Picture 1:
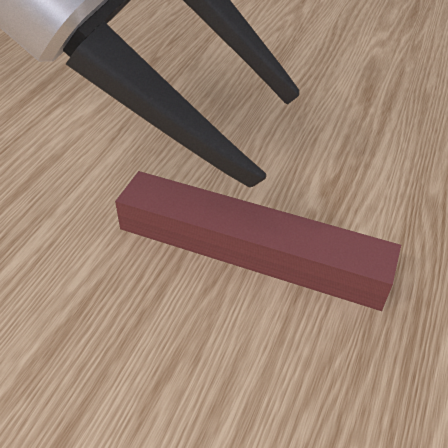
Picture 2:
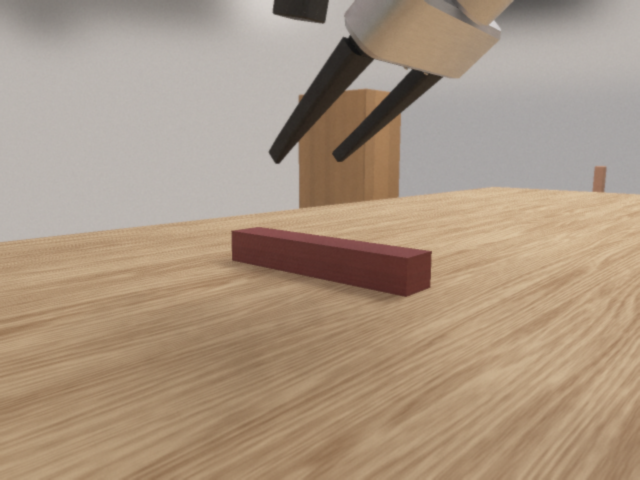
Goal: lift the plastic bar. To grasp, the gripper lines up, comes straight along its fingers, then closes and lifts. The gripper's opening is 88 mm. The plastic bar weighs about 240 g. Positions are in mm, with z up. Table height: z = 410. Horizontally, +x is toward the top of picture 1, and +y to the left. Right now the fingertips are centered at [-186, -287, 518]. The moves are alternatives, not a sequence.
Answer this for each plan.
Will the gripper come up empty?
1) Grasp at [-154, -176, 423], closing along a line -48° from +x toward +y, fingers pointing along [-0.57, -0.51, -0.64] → Yes.
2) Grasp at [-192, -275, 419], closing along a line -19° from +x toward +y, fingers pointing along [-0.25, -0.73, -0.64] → No.
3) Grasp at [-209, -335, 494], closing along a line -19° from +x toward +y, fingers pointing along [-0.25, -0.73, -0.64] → Yes.
